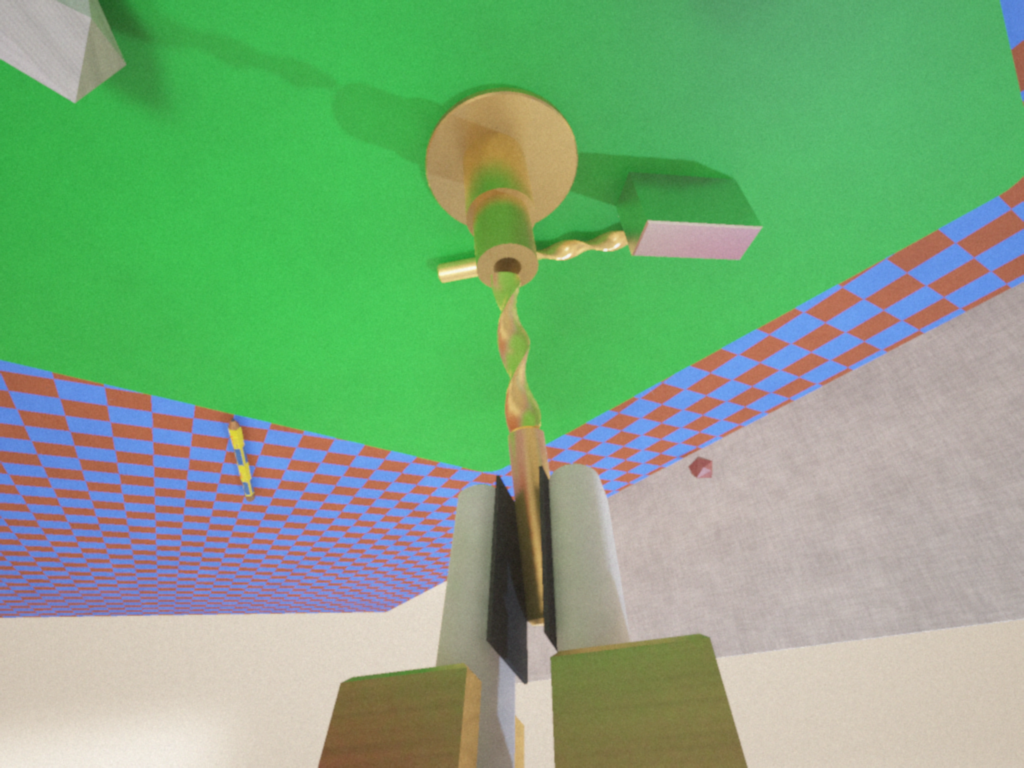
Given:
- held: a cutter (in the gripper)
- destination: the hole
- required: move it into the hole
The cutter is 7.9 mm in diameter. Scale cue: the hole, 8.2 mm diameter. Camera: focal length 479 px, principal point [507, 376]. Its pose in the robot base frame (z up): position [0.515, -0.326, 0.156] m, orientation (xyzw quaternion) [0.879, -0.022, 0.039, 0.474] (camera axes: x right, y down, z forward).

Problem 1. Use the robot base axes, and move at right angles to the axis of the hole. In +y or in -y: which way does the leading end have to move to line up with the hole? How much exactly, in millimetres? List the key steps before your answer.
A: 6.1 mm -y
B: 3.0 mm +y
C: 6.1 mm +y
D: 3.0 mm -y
Move right ≈ 0.9 mm, along [1.00, 0.08, 0.00]
Move away from the camera ≈ 6.2 mm, along [0.08, -1.00, 0.00]
y: 0.9 × 0.08 + 6.2 × -1.0 = -6.1 mm
Answer: A
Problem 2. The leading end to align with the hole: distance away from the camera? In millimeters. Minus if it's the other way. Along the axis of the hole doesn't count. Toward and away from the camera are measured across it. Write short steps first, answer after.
Leading end at [505, 276], hole at [507, 268]
Gap along the axis ≈ 9.5 mm
Pushed straight in, it lands at [502, 252]
Its miss has a component of 16.5 px toward the camera
Scale that way ≈ 2.66 px/mm
Offset = 16.5 / 2.66 = 6.2 mm
Answer: 6.2
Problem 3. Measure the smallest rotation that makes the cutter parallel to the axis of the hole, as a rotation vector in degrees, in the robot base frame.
[-2, -1, 0]
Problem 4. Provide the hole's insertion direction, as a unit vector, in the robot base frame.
[0.00, 0.00, -1.00]
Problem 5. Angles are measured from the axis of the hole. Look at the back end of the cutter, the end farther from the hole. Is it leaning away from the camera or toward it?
Away
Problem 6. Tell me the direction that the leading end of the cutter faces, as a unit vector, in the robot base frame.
[-0.01, 0.04, -1.00]
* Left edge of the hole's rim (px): [493, 269]
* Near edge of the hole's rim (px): [506, 257]
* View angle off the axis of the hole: 44 degrees
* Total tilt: 2 degrees
